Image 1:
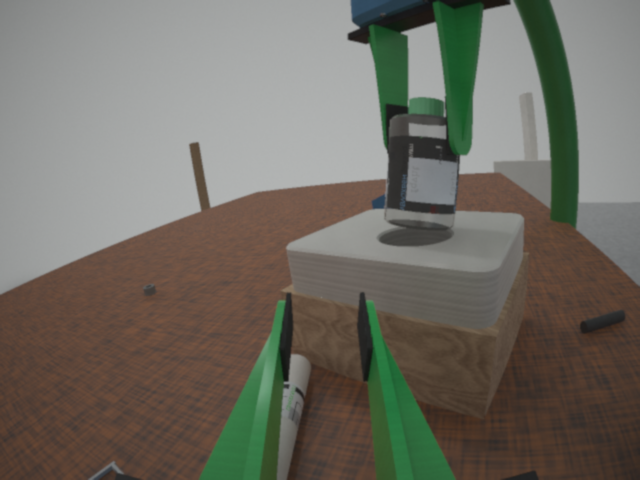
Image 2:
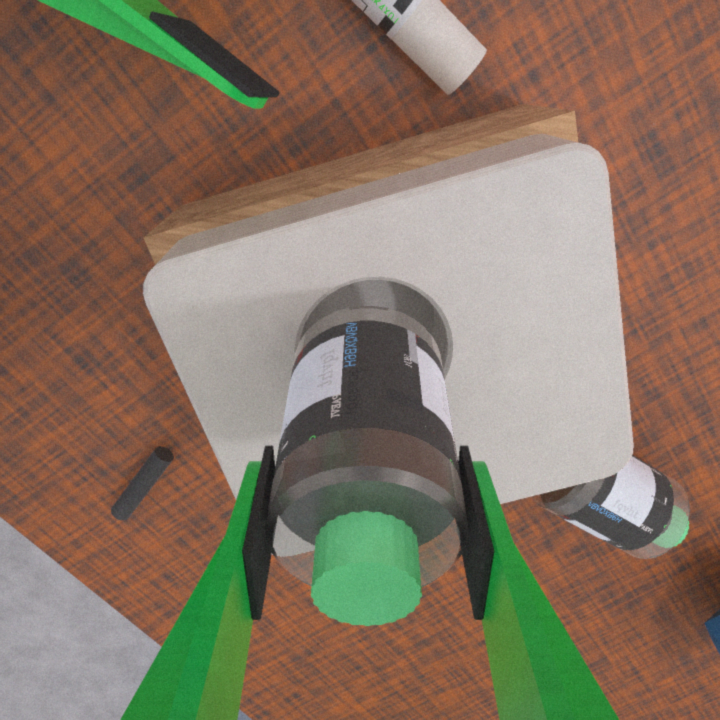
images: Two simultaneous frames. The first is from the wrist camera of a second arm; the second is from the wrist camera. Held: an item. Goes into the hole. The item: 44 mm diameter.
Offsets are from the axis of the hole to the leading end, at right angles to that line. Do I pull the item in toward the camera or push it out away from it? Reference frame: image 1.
Push it out away from the camera, 1 mm.
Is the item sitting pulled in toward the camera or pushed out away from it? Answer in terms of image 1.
Pulled in toward the camera, 1 mm.
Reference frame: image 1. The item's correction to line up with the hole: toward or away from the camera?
Away
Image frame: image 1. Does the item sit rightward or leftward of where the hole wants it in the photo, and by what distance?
Rightward, 3 mm
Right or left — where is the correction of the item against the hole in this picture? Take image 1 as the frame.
Left
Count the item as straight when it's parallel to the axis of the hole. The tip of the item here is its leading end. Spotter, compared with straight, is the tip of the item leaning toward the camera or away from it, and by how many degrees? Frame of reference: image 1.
Toward the camera, 6°
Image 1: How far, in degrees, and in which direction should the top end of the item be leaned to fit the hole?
10° to the left
